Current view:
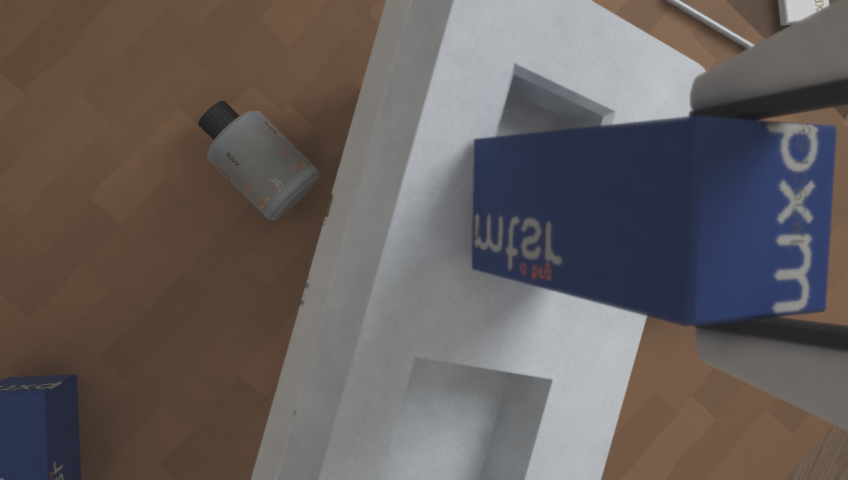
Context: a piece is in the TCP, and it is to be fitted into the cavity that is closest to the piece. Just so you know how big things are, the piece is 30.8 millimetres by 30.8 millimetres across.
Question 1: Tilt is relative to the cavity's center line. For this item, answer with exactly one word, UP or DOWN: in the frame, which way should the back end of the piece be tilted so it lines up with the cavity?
DOWN
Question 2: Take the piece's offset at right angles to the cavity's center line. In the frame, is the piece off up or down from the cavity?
down
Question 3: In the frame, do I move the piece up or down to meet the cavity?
up
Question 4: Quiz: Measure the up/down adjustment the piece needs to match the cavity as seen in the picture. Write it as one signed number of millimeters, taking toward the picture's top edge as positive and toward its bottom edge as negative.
+12.5 mm
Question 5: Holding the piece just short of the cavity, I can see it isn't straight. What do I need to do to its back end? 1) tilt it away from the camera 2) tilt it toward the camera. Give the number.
1
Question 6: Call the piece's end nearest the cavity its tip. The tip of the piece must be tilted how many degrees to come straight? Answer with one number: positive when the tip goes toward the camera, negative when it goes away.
+5°
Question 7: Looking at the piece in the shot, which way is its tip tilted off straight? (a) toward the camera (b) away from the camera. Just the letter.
b
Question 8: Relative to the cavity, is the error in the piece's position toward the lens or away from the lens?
Toward the lens
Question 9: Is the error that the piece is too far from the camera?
No
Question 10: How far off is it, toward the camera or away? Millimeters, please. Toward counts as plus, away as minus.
+7.1 mm
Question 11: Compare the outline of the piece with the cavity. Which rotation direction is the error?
Counterclockwise
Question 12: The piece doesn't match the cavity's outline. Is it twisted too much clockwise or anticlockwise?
anticlockwise
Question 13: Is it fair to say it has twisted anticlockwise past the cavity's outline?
Yes
